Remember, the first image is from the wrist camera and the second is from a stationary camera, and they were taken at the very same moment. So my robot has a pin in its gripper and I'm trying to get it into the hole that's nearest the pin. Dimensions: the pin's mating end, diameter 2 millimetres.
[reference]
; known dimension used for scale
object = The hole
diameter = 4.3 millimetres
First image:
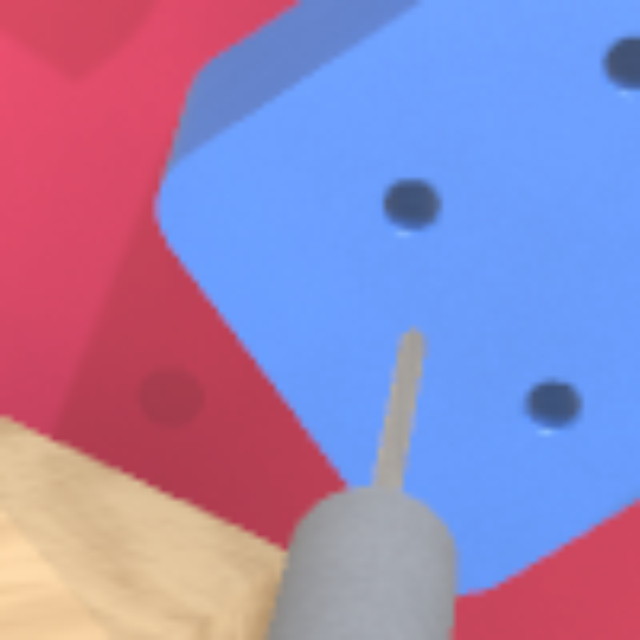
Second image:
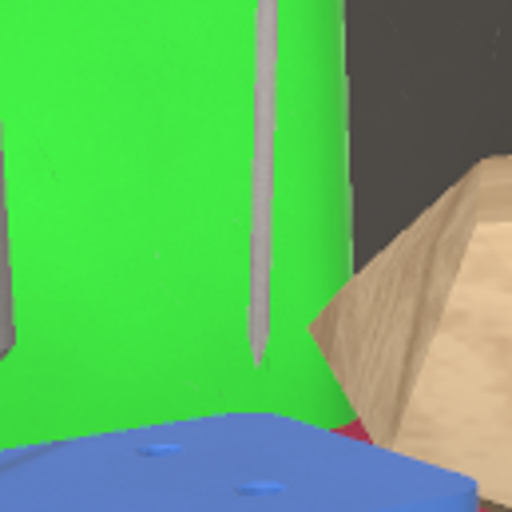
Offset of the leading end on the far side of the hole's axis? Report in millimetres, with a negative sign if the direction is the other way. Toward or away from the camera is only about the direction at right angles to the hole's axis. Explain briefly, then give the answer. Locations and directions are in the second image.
The second image: leading end at (257, 367), hole at (260, 488)
The first image: leading end at (415, 328), hole at (411, 208)
Let g be the gap along the axis, d the offset away from the second image's camera, and s the offset to the right in the second image
s ≈ 0.3 mm
In the second image it looks 11.8 mm out along the axis: 0.97 g + 0.24 d = 11.8
In the first image it looks 9.4 mm out along the axis: 0.32 g + 0.95 d + 0.07 s = 9.4
Solving: g = 10.6 mm, d = 6.3 mm
Answer: 6.3
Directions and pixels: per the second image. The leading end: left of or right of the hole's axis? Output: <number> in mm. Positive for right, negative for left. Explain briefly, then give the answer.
Leading end at (257, 367), hole at (260, 488)
Gap along the axis ≈ 10.6 mm
Pushed straight in, it lands at (262, 473)
Its miss has a component of 2.9 px right
Scale that way ≈ 10.33 px/mm
Offset = 2.9 / 10.33 = 0.3 mm
Answer: 0.3
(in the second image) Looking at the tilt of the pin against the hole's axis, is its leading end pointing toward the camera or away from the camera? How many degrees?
0 degrees
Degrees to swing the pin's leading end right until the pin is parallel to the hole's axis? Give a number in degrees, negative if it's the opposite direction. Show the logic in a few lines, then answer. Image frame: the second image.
Leading end at (257, 367)
30 mm back along its center line: (266, 56)
If it were straight, that would be at (243, 56)
The difference has a component of 22.9 px right
At about 10.6 px/mm, that's 22.9 / 10.6 = 2.2 mm
Its tail end leans asin(2.2 / 30) = 4° that way, so its leading end points left
Answer: 4
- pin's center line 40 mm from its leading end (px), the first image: (373, 560)
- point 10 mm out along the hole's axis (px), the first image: (411, 249)
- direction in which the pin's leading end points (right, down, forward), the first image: [0.06, -0.35, 0.94]
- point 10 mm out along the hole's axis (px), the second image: (255, 386)
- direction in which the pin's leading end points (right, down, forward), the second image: [-0.01, 0.97, 0.23]
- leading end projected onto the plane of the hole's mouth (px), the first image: (414, 281)
